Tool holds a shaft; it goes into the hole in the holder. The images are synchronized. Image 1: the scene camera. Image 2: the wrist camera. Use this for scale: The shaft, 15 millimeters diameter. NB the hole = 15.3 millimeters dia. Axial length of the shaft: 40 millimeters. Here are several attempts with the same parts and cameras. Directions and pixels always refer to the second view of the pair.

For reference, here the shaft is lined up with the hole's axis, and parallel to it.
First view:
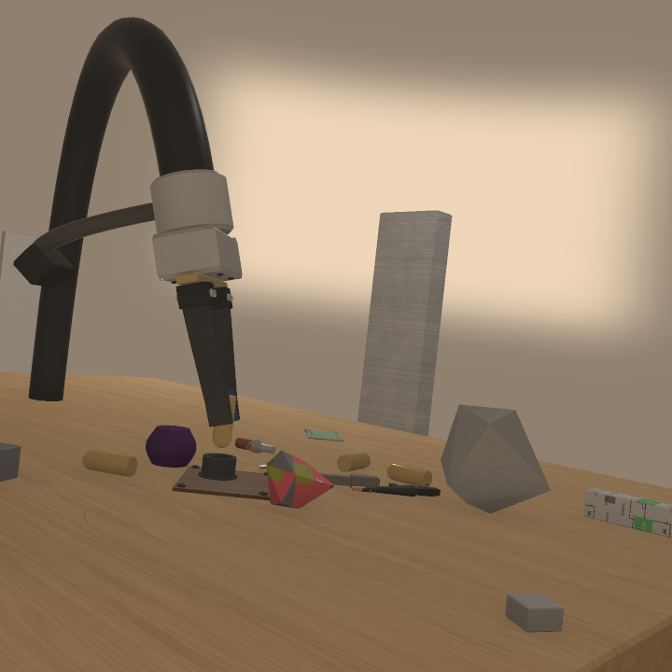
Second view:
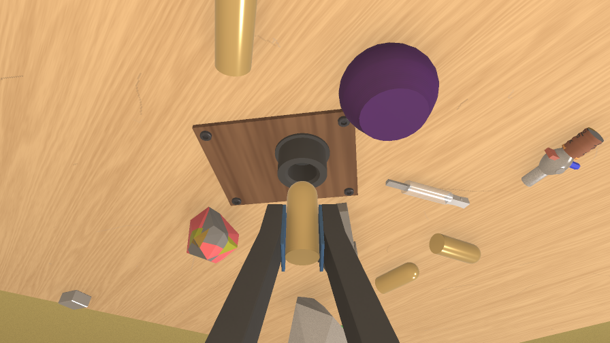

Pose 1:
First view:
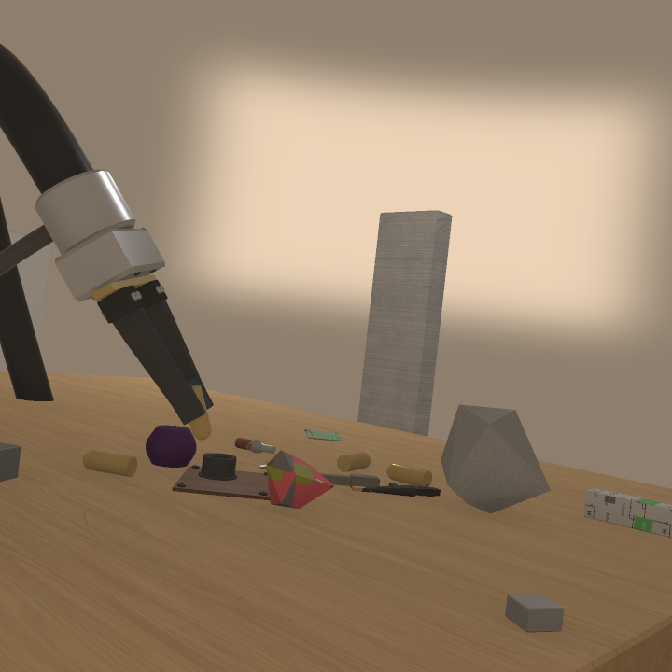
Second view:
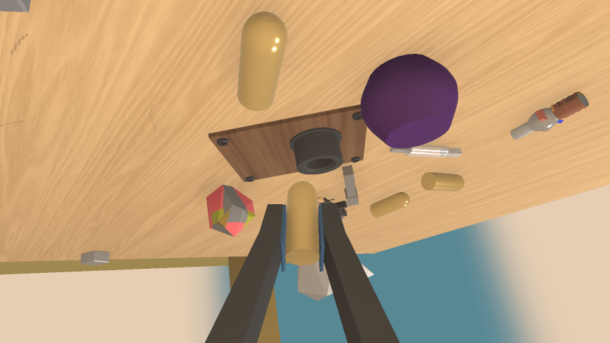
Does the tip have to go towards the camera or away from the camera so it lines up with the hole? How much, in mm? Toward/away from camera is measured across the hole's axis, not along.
away, 12.0 mm
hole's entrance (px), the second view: (320, 165)
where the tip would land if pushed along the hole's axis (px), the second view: (298, 160)

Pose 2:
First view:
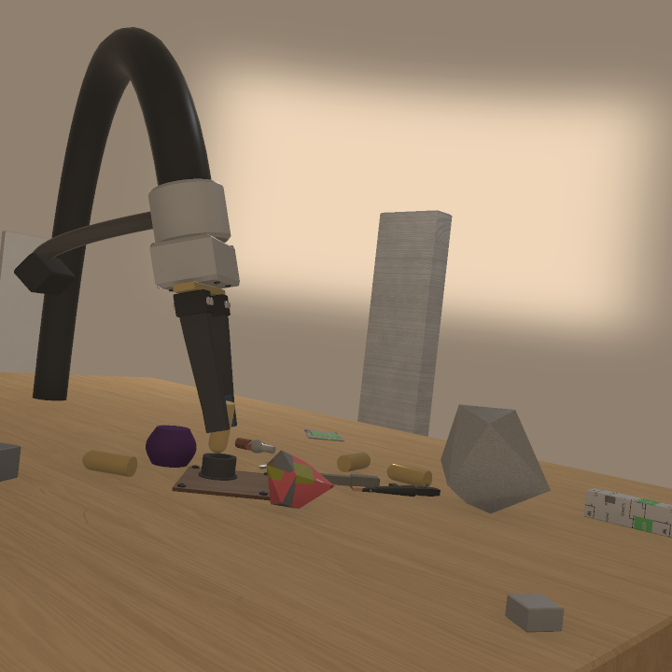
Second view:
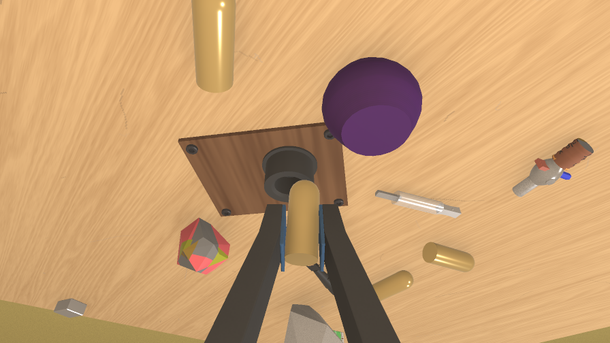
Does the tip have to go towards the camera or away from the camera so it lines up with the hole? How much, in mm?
away, 5.4 mm
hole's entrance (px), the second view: (289, 187)
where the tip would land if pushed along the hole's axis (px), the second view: (305, 181)

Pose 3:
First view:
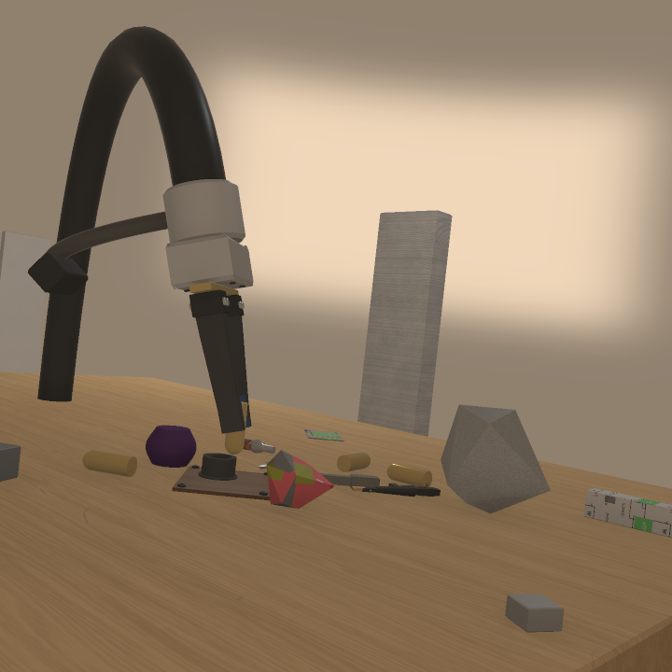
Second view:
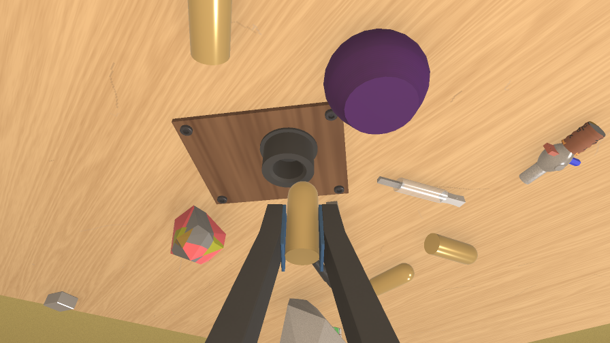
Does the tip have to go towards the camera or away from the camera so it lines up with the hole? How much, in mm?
towards, 8.6 mm
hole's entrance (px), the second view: (288, 171)
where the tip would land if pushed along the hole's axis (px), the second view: (303, 182)
